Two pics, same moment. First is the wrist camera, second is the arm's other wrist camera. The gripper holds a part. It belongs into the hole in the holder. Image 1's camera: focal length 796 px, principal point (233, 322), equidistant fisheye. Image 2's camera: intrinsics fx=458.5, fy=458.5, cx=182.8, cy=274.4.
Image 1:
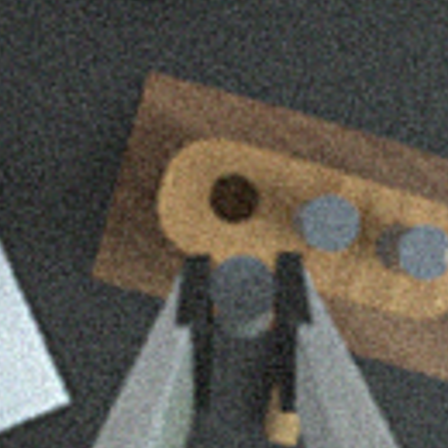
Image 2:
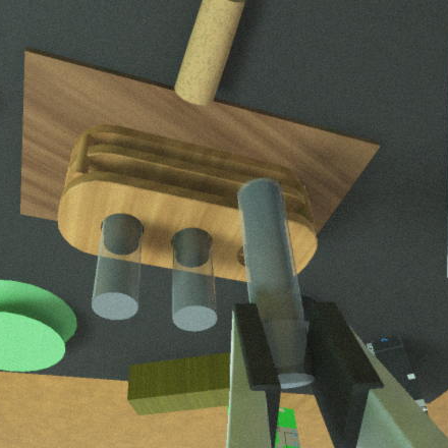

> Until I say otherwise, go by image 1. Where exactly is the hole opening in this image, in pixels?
(233, 198)
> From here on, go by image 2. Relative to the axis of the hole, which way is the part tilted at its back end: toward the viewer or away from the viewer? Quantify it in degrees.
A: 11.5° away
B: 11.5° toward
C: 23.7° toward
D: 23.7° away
A
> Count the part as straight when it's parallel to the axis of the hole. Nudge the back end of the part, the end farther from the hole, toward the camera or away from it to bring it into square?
Toward the camera
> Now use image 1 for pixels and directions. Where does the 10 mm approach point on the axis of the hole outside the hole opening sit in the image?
(233, 197)
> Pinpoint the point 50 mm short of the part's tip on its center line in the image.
(244, 295)
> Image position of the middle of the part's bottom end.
(246, 313)
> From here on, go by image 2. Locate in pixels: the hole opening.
(256, 254)
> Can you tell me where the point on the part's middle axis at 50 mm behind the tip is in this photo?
(278, 328)
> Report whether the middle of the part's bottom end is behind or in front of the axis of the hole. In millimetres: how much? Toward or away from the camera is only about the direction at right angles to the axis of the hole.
In front, 35 mm
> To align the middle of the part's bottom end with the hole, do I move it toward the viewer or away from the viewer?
Away
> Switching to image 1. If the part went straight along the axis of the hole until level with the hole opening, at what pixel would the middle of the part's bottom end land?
(246, 312)
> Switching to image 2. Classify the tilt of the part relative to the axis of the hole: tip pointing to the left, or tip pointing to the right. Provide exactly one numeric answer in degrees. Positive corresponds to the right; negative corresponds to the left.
2.1
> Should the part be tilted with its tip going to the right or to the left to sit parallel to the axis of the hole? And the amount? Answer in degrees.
Left, 2.1°
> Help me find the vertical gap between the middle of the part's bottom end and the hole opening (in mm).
3 mm
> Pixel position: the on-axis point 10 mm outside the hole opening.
(259, 273)
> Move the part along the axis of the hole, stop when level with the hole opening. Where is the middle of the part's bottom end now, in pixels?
(258, 184)
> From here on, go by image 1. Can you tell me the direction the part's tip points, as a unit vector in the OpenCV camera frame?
[0.03, 0.08, 1.00]
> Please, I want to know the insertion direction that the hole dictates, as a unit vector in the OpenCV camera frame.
[0.01, -0.12, 0.99]
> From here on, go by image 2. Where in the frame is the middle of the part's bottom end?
(259, 190)
